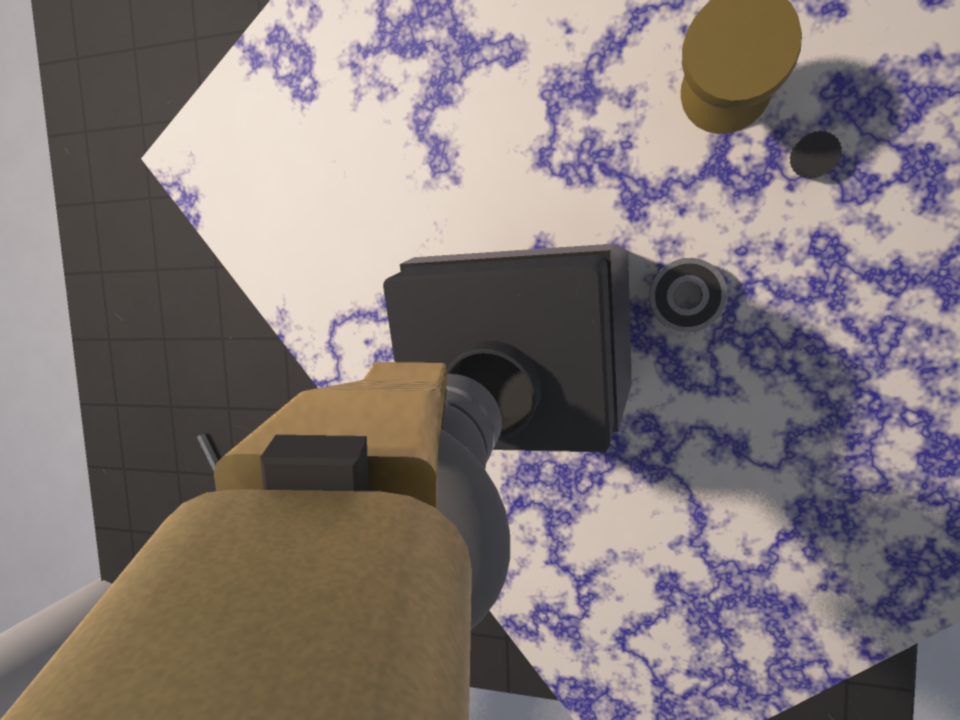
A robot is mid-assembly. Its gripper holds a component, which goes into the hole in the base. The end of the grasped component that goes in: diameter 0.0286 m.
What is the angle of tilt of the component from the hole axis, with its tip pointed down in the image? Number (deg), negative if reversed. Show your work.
Tip at (456, 416)
10 mm back along its center line: (446, 430)
If it were straight, that would be at (446, 430)
The difference has a component of 0.7 px down in the image
At about 3.16 px/mm, that's 0.7 / 3.16 = 0.2 mm
Its back end leans asin(0.2 / 10) = 1° that way, so its tip points up in the image
=> -1
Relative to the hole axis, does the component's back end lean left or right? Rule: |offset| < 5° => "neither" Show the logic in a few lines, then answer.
Tip at (456, 416)
10 mm back along its center line: (446, 430)
If it were straight, that would be at (446, 430)
The difference has a component of 0.5 px right
At about 3.33 px/mm, that's 0.5 / 3.33 = 0.2 mm
Its back end leans asin(0.2 / 10) = 1° that way, so its tip points left
=> neither
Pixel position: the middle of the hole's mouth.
(487, 396)
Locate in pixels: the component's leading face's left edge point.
(414, 412)
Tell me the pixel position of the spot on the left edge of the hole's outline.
(444, 391)
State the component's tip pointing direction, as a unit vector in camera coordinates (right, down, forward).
[0.25, -0.33, 0.91]
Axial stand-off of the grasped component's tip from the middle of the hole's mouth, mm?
18.0 mm
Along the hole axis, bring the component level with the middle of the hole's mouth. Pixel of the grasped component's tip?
(472, 394)
